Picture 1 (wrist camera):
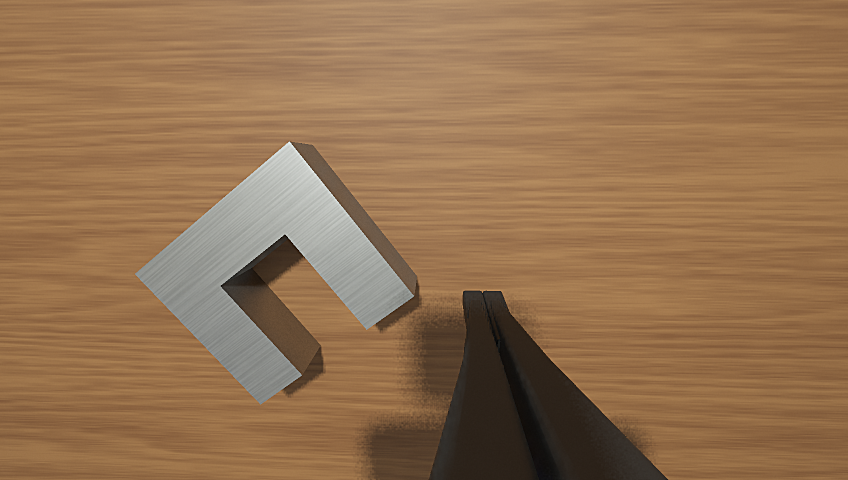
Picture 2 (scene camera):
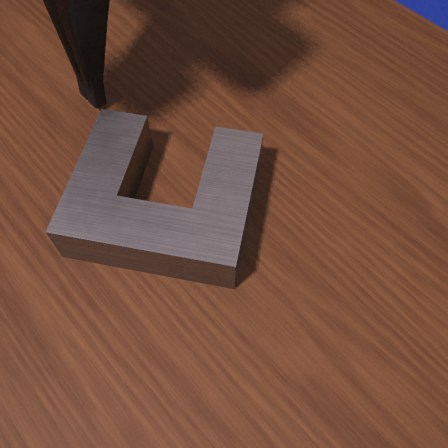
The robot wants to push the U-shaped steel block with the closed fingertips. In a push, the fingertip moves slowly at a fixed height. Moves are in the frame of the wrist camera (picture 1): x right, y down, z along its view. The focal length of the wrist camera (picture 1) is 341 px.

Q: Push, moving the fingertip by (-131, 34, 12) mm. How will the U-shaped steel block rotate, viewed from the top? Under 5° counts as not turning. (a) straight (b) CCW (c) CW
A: c

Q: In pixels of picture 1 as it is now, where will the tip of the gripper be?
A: (215, 362)

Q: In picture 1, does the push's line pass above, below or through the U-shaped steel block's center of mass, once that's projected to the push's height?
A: Below it

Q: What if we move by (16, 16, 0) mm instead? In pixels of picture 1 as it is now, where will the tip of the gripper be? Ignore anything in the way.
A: (516, 331)

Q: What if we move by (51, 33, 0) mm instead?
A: (591, 368)
